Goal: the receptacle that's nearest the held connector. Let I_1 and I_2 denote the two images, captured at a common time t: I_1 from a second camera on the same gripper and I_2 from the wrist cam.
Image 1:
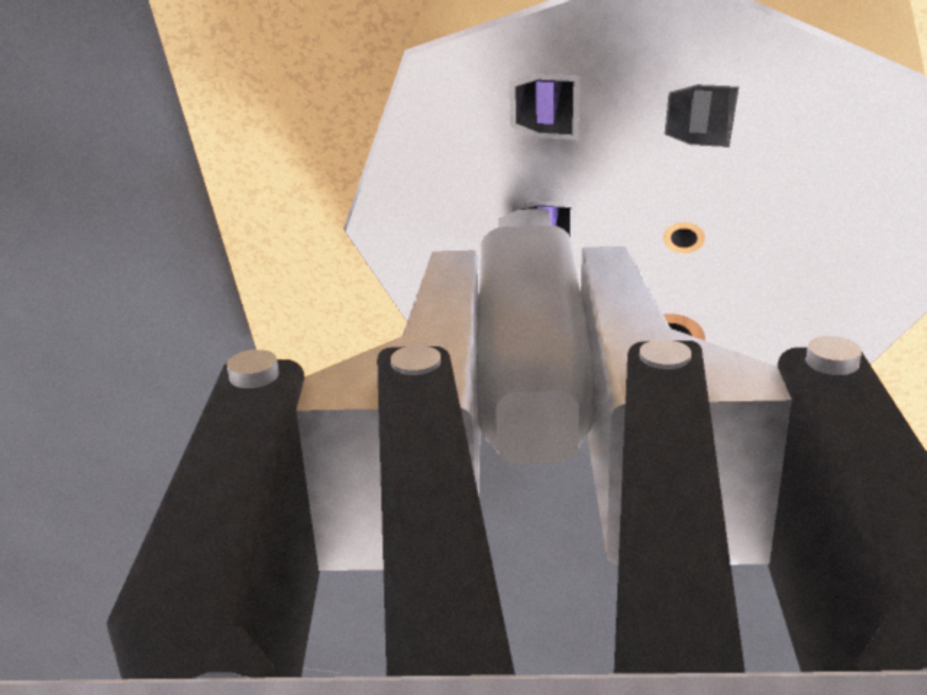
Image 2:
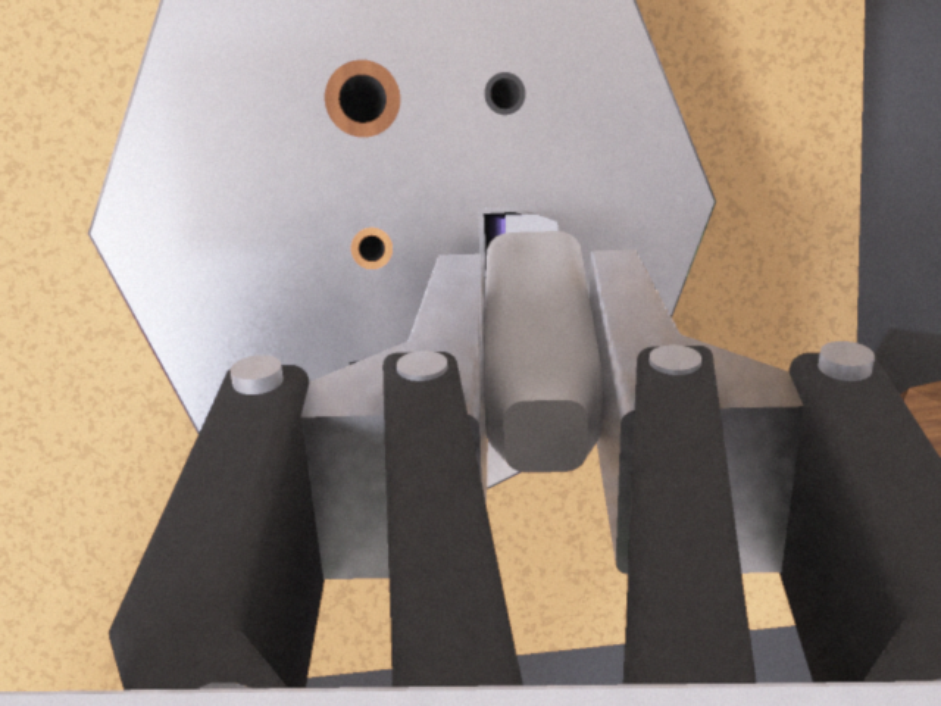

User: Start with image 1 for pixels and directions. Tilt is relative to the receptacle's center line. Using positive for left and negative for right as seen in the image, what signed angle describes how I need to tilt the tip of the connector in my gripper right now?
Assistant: -7°
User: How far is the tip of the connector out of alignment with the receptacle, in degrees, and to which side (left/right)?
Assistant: 7 degrees, left
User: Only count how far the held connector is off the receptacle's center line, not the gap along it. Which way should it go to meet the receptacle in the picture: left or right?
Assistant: Right
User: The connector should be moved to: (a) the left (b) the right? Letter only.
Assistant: b
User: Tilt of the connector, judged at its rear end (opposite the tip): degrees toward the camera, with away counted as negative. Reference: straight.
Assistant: 20°
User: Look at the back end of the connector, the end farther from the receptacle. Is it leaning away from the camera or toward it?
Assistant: Toward it
